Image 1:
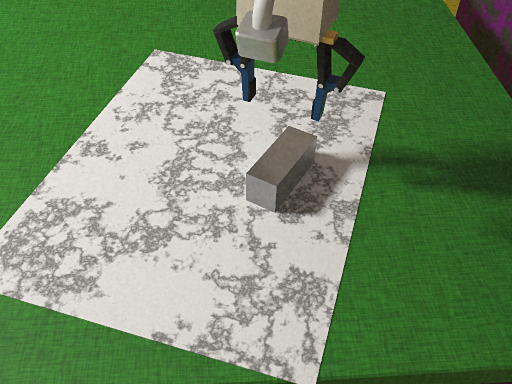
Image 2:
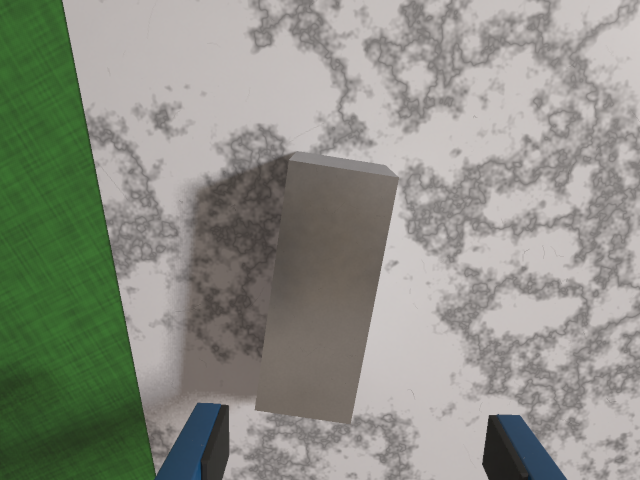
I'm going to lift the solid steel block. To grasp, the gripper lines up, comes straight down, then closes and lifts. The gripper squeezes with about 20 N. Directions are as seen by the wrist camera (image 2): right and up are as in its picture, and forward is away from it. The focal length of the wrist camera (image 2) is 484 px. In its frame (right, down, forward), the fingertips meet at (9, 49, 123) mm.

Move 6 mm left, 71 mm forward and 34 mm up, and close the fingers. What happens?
It's held firmly, and lifts cleanly.

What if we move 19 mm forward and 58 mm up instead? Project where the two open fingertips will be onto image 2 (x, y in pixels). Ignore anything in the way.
(241, 207) and (462, 214)

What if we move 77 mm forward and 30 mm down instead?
(264, 428) and (421, 434)
